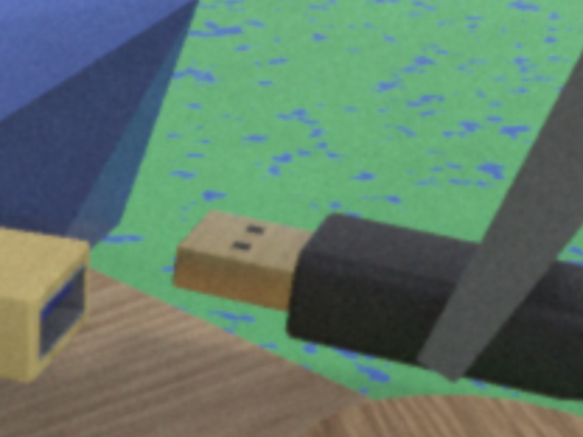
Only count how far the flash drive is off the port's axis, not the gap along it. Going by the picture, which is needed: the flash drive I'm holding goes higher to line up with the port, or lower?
lower

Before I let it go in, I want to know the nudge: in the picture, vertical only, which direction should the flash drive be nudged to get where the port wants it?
Down

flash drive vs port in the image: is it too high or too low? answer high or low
high

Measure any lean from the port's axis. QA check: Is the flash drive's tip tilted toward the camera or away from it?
The tip is tilted 2° toward the camera.

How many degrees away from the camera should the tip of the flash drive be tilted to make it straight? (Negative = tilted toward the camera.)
2°

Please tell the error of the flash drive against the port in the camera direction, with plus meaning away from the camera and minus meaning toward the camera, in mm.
+5 mm

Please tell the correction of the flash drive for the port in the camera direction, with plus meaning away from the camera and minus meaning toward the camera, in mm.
-5 mm

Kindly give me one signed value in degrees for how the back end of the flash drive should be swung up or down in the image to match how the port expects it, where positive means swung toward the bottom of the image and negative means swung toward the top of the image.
-4°
